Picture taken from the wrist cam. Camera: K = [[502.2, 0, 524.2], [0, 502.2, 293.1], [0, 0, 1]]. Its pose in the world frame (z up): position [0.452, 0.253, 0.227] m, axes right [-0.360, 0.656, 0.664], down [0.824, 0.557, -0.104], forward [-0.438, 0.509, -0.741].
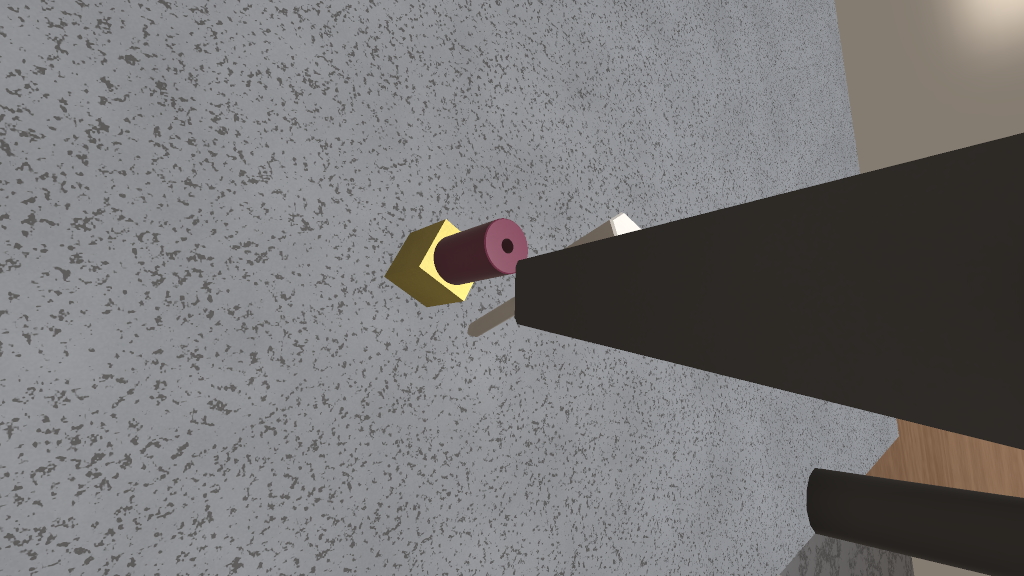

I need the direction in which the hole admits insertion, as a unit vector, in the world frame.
[0.00, 0.00, -1.00]
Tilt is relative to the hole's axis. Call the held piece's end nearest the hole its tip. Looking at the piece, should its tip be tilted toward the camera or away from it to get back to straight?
away
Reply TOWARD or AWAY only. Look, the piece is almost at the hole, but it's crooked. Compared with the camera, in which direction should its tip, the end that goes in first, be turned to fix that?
AWAY
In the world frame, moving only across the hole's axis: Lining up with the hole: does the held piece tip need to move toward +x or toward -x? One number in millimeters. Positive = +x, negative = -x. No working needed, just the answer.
-34
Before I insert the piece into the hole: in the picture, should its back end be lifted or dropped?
Dropped
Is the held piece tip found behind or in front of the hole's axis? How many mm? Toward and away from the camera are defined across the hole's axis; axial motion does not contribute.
in front, 23 mm
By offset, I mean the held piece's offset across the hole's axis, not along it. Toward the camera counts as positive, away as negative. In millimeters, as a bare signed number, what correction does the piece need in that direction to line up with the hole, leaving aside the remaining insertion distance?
-23
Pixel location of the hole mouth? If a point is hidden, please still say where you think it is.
(507, 245)
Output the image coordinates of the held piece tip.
(469, 332)
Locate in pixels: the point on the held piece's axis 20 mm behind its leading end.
(511, 308)
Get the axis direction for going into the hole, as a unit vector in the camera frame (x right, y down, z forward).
[-0.66, 0.10, 0.74]
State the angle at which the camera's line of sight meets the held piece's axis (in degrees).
42 degrees
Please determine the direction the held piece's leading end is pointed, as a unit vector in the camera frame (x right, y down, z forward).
[-0.65, 0.39, 0.65]
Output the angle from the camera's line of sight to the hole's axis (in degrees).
41 degrees
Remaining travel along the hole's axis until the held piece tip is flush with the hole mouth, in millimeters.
2 mm
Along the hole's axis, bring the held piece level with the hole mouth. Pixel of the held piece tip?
(466, 333)
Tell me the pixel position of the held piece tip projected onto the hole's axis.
(511, 245)
